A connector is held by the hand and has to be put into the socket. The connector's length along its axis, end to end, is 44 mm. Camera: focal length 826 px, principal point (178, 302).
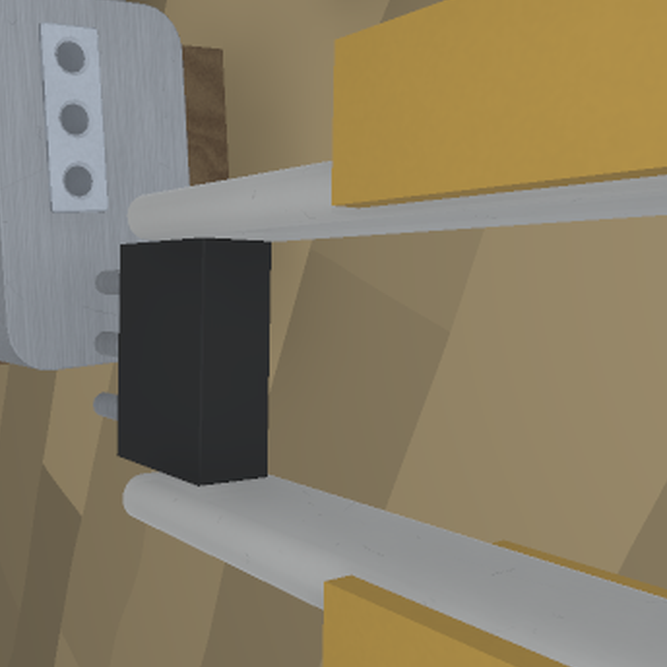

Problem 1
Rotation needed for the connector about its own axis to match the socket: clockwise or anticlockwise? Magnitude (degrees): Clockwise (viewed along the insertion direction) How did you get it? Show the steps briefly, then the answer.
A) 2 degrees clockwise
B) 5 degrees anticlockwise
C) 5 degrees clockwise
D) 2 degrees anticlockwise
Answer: Across its leading end, its midline runs from (103, 414) to (106, 271)
Matched to the socket, that would run from (109, 414) to (100, 271)
So it's rolled about 5° clockwise
=> B
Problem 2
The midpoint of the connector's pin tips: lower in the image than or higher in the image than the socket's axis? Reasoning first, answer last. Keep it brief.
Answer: Leading end at (104, 343), socket at (76, 118)
Gap along the axis ≈ 1.7 mm
Pushed straight in, it lands at (101, 342)
Its miss has a component of 225.4 px toward the bottom of the picture
Scale that way ≈ 5.11 px/mm
Offset = 225.4 / 5.11 = 44.1 mm
=> Lower
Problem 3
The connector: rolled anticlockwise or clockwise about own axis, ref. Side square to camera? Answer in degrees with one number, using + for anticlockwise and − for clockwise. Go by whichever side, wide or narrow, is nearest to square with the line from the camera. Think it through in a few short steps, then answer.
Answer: Across its leading end, its midline runs from (103, 414) to (106, 271)
Square to the camera, that would run from (95, 414) to (114, 272)
So it's rolled about 8° anticlockwise
=> +8
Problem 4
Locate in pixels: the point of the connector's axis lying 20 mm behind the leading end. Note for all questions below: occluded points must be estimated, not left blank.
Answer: (156, 350)
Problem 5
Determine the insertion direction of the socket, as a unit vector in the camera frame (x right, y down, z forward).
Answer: [-0.53, -0.02, 0.85]
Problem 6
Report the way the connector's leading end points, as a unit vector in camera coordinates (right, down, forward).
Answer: [-0.53, -0.02, 0.85]
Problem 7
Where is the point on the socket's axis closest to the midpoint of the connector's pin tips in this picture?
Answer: (80, 117)
